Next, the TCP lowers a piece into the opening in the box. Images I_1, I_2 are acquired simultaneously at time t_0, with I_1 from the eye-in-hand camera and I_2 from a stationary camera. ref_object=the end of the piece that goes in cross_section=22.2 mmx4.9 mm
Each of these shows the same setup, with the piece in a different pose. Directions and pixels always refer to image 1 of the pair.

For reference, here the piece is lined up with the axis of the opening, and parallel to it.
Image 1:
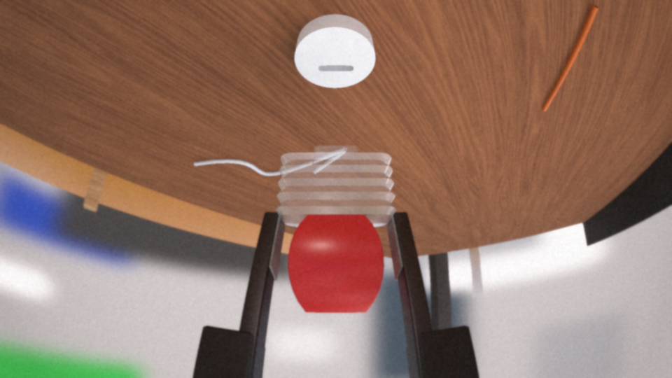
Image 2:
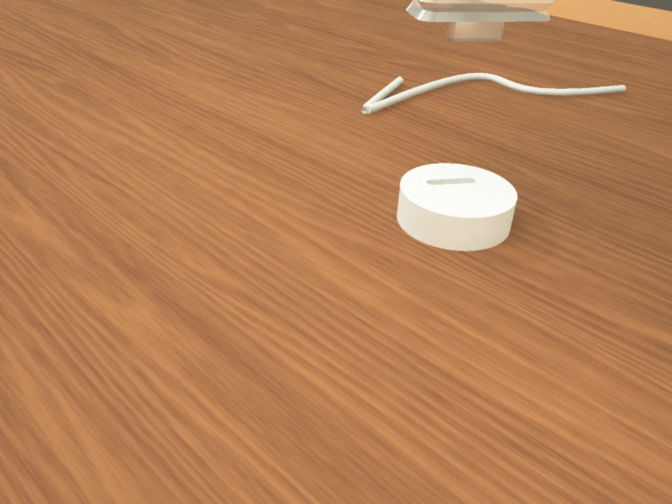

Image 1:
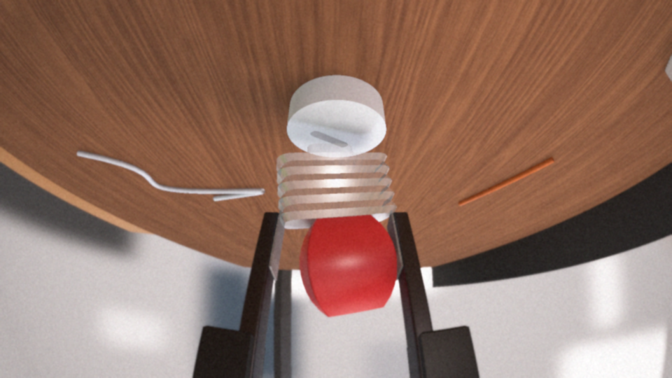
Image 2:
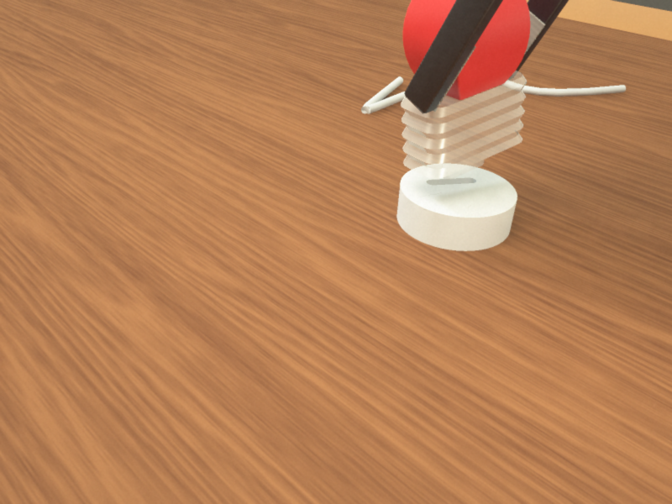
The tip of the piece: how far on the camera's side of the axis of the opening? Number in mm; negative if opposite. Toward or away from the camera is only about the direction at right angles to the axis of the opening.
4.9

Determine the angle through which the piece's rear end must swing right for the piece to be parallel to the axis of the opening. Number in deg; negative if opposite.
-7

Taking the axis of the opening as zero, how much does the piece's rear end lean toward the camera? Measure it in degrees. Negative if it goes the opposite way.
-4
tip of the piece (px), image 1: (329, 145)
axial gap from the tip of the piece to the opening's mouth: 7.0 mm
